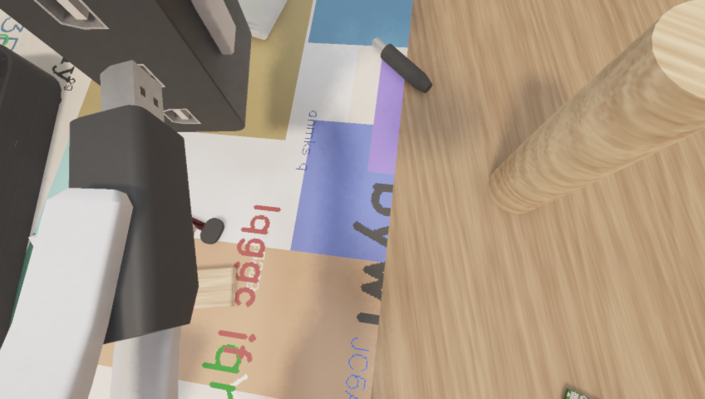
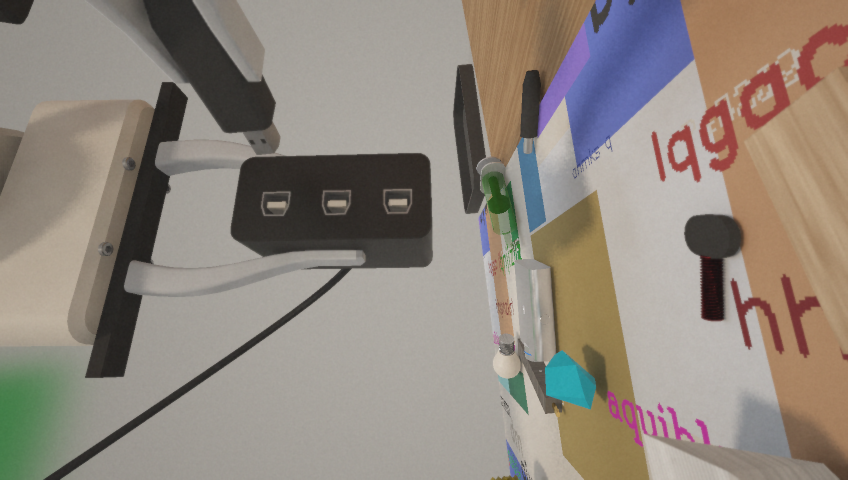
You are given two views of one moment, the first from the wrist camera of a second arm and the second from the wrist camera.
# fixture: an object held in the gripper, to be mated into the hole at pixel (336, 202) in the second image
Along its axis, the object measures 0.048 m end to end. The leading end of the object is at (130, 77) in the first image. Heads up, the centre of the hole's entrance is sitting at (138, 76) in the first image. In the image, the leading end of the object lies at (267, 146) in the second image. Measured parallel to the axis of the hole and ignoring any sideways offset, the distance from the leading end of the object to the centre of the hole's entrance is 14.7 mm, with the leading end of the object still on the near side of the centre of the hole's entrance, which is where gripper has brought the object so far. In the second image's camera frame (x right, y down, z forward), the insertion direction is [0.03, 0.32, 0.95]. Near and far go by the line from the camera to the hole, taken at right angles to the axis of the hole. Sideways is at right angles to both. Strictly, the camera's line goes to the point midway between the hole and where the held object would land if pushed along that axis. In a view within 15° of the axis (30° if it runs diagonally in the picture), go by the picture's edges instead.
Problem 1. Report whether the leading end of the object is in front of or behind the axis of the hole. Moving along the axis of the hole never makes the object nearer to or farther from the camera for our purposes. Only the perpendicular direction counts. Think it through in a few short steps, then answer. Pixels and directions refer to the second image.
The second image: leading end at (267, 146), hole at (336, 202)
The first image: leading end at (130, 77), hole at (138, 76)
Let g be the gap along the axis, d the offset away from the second image's camera, and s the offset to the right in the second image
s ≈ -7.8 mm
In the second image it looks 26.3 mm out along the axis: 0.47 g + 0.88 d + 0.05 s = 26.3
In the first image it looks 0.6 mm out along the axis: 0.86 g - 0.49 d + 0.14 s = 0.6
Solving: g = 14.8 mm, d = 22.4 mm
Answer: Behind
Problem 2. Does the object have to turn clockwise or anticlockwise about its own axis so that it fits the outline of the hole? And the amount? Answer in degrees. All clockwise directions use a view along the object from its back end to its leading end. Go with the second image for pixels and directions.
Clockwise, 4°
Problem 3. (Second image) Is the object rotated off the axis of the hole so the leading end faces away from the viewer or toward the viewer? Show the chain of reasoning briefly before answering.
If it were straight, the object would be seen about 40° from end-on
It's seen about 51° from end-on
Its back end leans 51 - 40 = 11° away from the viewer, so its leading end points toward the viewer
Answer: Toward
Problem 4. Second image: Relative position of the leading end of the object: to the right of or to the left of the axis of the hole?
Left
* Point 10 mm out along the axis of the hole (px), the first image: (132, 109)
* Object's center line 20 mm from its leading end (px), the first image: (134, 169)
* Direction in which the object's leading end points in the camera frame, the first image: [-0.23, -0.93, 0.27]
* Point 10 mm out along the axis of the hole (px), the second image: (328, 189)
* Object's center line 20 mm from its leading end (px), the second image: (237, 94)
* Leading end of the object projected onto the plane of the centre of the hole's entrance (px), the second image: (284, 169)
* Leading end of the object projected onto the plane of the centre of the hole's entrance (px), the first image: (141, 16)
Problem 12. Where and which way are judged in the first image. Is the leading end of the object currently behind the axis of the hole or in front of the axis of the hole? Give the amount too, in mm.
In front, 23.8 mm
